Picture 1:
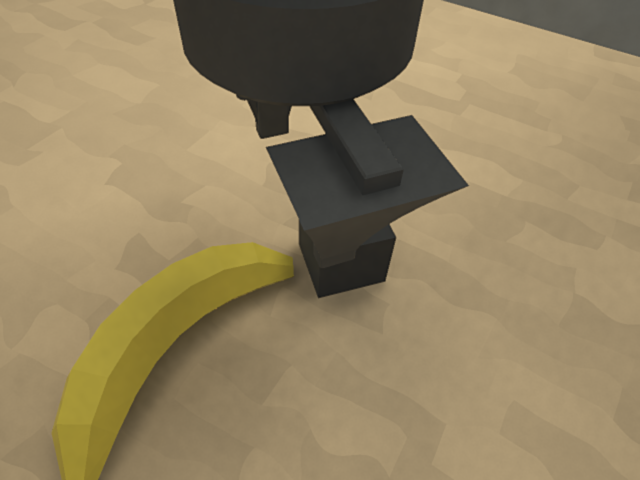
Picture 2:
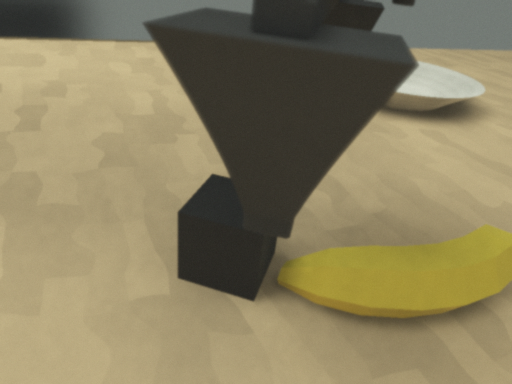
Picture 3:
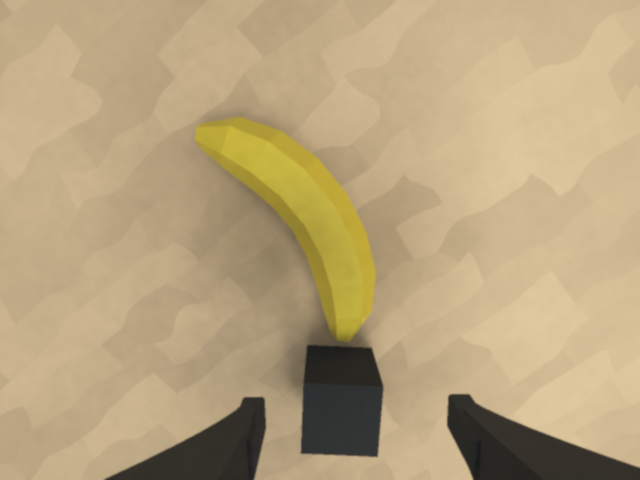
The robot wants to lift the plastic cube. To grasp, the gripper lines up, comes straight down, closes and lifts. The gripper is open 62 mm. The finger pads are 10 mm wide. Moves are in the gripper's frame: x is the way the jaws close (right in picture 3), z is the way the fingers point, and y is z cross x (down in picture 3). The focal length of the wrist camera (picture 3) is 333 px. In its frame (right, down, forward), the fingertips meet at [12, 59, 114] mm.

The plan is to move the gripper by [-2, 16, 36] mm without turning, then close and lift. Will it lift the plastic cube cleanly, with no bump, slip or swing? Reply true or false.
true

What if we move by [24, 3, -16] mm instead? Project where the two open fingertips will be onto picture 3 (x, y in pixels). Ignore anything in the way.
[338, 454] and [547, 451]
